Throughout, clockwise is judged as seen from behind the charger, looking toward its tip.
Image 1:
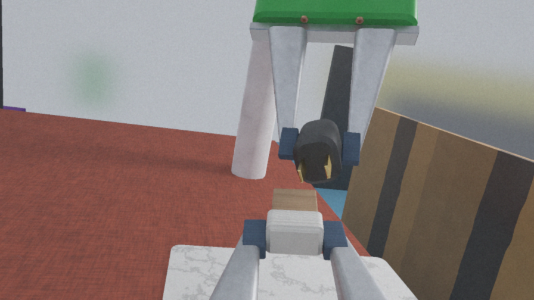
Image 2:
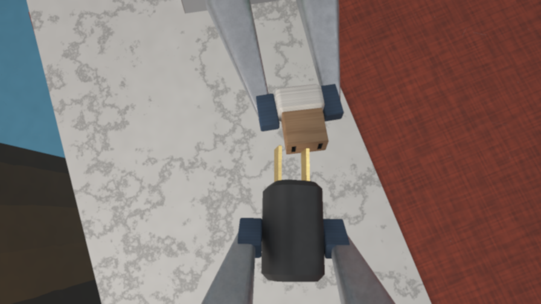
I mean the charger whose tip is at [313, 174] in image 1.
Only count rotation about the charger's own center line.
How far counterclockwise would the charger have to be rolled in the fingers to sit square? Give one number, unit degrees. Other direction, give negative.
+16
